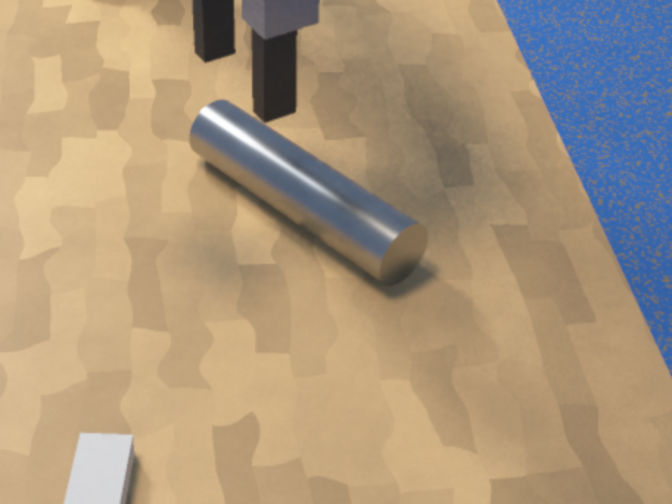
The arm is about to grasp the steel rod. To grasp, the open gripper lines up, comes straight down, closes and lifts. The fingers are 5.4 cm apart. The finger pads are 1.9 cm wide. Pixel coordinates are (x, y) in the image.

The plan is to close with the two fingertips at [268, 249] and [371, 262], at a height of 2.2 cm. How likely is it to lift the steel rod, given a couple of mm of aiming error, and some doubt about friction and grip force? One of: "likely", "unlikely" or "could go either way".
unlikely
